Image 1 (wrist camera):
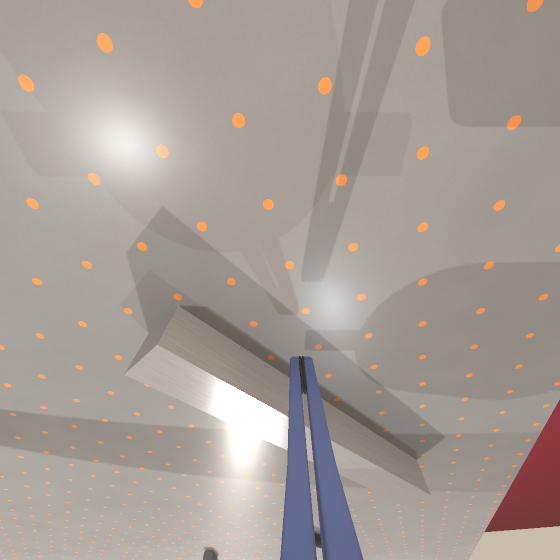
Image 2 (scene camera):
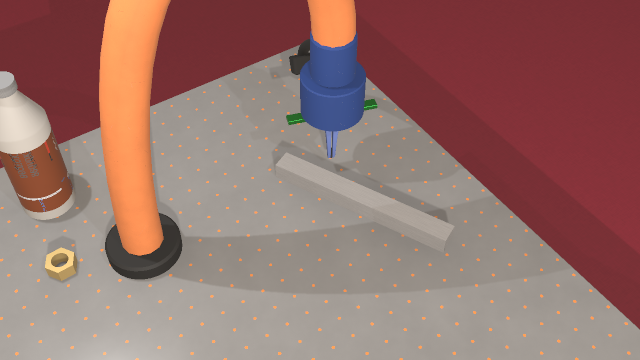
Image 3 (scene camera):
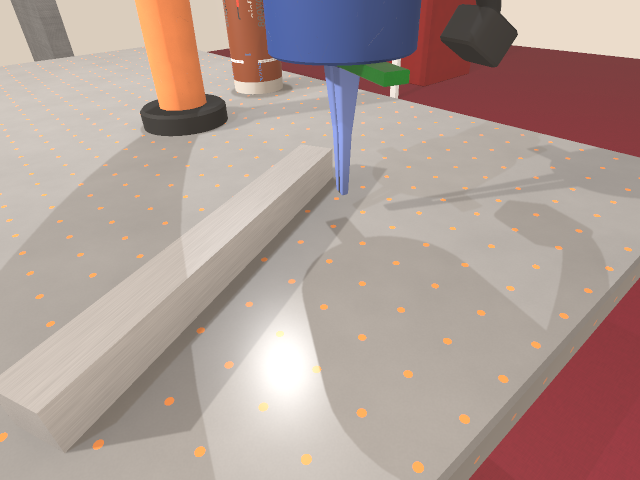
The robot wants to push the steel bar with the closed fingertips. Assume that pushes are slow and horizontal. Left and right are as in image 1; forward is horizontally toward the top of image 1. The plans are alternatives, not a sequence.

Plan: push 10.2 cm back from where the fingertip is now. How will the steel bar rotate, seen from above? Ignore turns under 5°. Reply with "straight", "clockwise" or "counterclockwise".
counterclockwise

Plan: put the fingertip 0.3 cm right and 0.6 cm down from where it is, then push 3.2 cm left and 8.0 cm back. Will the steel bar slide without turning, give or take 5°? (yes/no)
no

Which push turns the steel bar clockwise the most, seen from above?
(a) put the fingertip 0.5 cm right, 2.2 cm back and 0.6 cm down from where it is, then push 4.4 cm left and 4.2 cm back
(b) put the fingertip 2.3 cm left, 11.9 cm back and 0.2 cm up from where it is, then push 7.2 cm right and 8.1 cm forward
(b)

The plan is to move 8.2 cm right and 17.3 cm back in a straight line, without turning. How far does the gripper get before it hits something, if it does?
About 7.6 cm

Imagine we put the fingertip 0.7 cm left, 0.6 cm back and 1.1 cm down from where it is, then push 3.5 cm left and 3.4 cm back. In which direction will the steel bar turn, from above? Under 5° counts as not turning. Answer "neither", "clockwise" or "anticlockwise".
anticlockwise

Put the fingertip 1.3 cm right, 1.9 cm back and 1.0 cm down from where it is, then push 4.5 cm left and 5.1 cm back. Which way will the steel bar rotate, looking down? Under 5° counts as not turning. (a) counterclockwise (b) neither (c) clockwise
a

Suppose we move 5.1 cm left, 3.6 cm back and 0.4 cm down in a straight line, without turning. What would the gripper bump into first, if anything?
The steel bar

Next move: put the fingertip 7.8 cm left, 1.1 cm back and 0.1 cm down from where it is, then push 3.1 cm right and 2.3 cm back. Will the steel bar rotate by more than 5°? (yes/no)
no

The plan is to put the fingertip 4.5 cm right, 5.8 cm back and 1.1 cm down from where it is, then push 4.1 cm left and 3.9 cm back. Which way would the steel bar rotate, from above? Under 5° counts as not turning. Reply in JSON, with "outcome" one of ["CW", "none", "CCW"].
{"outcome": "CW"}

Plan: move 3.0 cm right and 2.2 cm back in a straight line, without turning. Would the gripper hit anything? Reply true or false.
false

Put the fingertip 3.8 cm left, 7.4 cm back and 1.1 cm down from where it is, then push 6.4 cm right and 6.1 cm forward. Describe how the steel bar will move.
It slides, and turns clockwise by about 30° (seen from above).

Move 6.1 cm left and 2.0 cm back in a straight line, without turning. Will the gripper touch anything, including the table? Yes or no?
Yes

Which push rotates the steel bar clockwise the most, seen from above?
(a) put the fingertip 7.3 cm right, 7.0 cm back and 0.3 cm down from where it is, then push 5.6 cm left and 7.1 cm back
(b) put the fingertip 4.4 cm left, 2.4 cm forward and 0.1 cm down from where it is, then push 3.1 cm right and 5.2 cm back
(a)

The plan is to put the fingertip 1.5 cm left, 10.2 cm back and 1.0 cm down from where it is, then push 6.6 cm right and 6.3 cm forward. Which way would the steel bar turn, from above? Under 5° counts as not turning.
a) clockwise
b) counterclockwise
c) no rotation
a

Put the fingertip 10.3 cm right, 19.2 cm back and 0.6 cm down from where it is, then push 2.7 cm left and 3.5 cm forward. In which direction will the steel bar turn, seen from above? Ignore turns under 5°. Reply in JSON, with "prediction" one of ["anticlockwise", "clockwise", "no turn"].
{"prediction": "no turn"}
